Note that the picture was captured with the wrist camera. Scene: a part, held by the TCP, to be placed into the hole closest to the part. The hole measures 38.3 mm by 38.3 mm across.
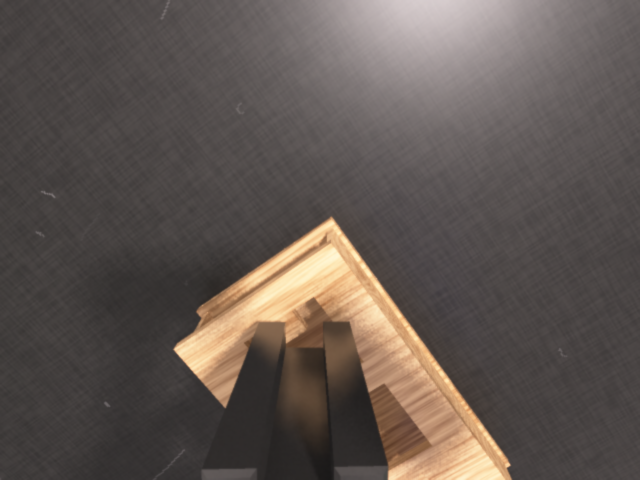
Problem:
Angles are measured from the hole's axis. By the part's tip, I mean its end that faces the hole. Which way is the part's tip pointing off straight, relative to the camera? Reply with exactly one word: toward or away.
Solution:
away
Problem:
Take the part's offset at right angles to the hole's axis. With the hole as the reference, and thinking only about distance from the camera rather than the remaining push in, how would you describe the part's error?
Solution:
Closer to the camera than the target
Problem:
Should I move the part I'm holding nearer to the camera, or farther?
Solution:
I should move it farther.
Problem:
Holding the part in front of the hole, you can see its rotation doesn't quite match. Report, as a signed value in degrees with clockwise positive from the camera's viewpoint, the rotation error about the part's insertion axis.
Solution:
+35 degrees
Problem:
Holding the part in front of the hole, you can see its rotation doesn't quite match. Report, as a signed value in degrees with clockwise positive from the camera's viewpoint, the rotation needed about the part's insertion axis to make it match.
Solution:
-35 degrees
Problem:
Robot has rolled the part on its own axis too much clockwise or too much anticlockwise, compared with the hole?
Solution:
clockwise
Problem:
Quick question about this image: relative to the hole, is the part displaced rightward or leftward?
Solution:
It's displaced rightward.
